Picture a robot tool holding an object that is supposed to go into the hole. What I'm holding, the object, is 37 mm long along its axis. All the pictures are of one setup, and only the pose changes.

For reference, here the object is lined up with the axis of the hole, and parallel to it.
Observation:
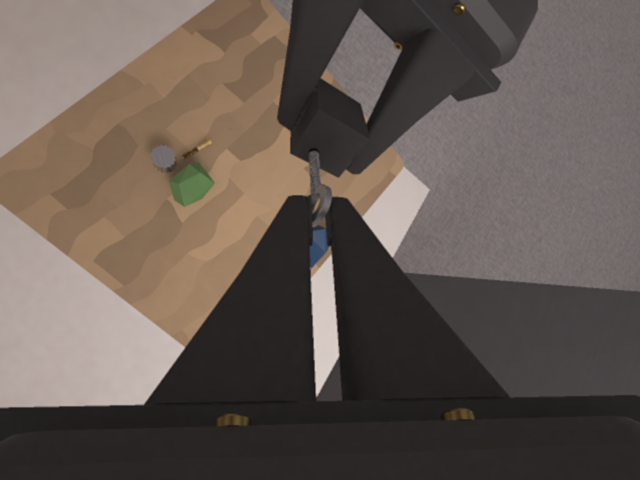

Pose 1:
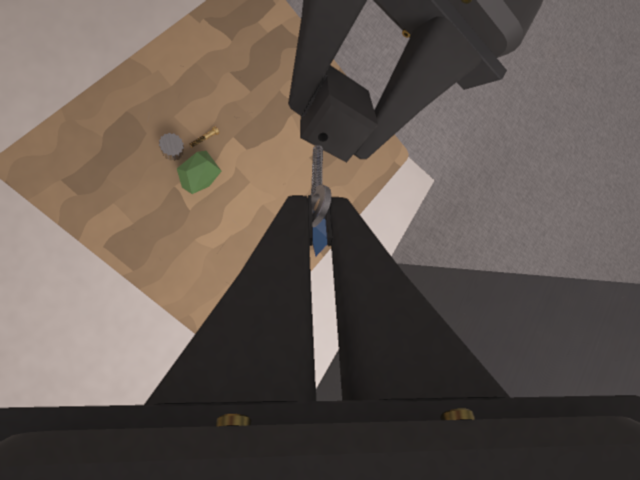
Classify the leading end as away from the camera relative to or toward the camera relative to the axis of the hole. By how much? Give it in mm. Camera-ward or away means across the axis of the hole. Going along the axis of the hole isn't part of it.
toward, 2 mm
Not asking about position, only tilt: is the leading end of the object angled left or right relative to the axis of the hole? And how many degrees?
right, 3 degrees
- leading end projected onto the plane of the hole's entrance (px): (317, 134)
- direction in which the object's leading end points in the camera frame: [0.02, -0.81, 0.59]

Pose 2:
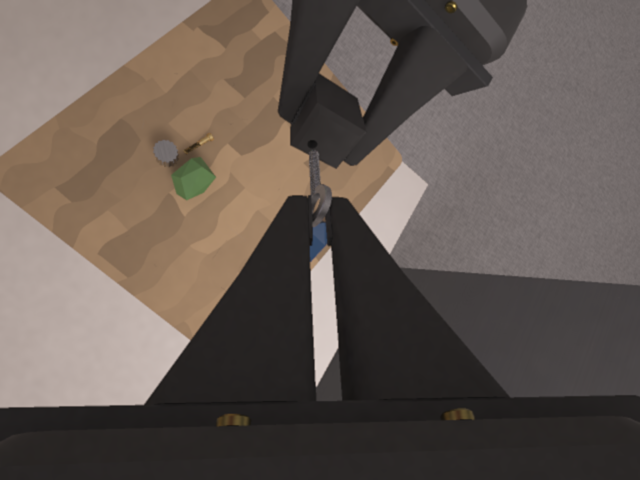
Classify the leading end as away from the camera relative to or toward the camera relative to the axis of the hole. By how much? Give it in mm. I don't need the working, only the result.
toward, 2 mm
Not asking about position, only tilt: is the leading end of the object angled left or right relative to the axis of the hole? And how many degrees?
0 degrees
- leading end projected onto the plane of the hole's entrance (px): (312, 139)
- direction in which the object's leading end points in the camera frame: [-0.04, -0.75, 0.66]

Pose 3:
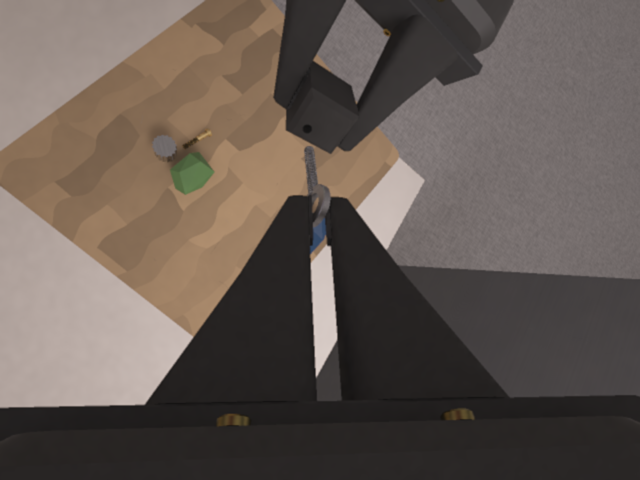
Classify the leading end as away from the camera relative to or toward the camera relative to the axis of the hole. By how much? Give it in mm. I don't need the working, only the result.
toward, 2 mm
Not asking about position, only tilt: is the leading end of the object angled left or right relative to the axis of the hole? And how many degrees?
left, 2 degrees
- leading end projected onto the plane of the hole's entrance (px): (307, 124)
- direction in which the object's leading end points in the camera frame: [-0.09, -0.80, 0.60]

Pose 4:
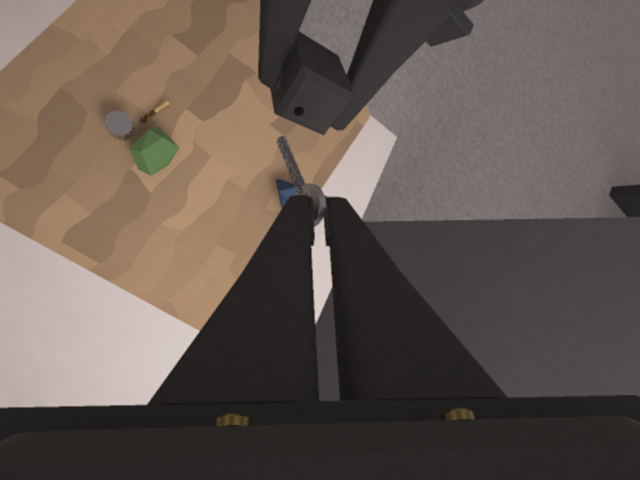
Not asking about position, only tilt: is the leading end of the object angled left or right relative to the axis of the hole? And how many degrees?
left, 9 degrees
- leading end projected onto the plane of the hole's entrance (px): (276, 115)
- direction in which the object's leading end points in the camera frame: [-0.35, -0.86, 0.36]

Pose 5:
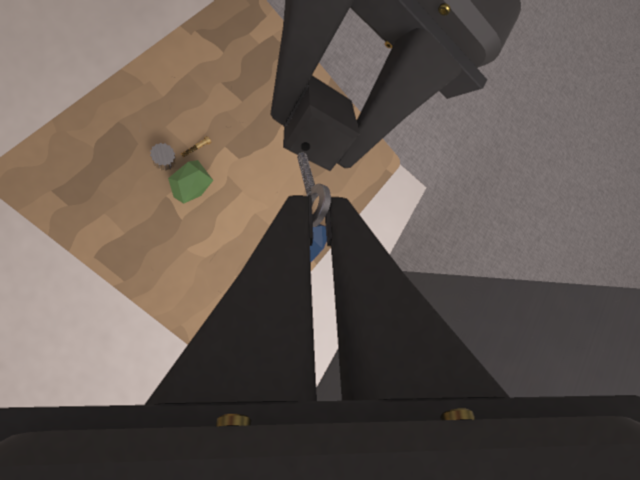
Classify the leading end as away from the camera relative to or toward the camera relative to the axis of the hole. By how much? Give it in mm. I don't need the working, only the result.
toward, 1 mm
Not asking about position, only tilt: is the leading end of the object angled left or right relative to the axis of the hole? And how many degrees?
left, 8 degrees
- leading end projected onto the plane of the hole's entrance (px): (301, 143)
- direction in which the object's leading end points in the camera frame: [-0.19, -0.72, 0.67]
